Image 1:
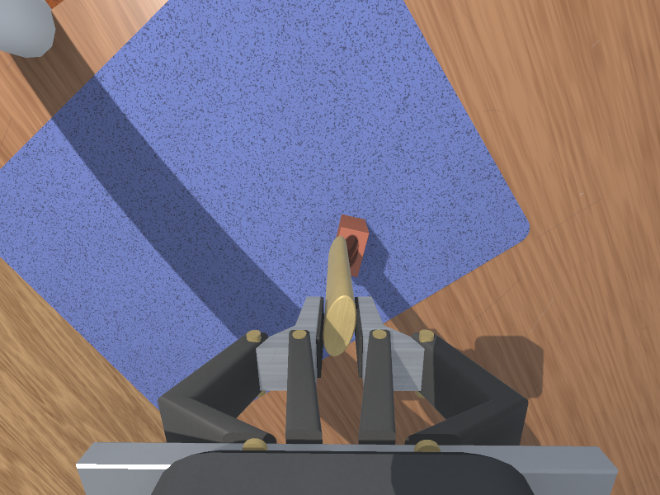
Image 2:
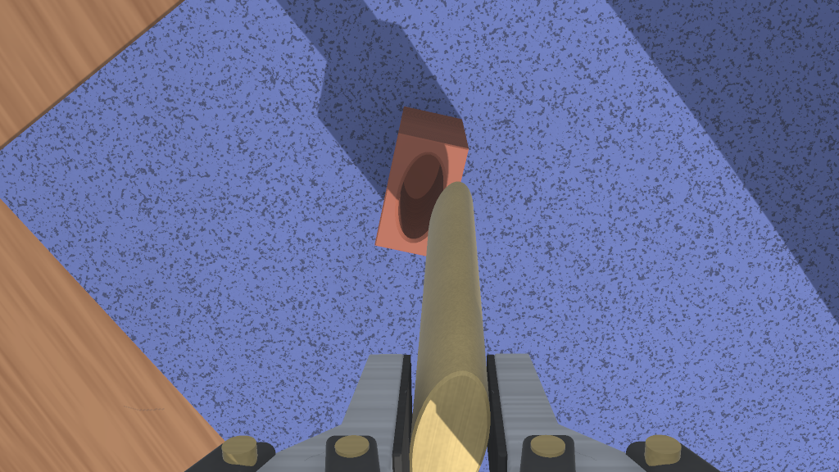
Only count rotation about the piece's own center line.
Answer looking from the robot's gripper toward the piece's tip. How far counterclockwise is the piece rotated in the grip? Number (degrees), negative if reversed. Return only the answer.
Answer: -12
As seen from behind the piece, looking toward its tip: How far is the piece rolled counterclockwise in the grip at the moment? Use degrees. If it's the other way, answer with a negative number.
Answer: -12
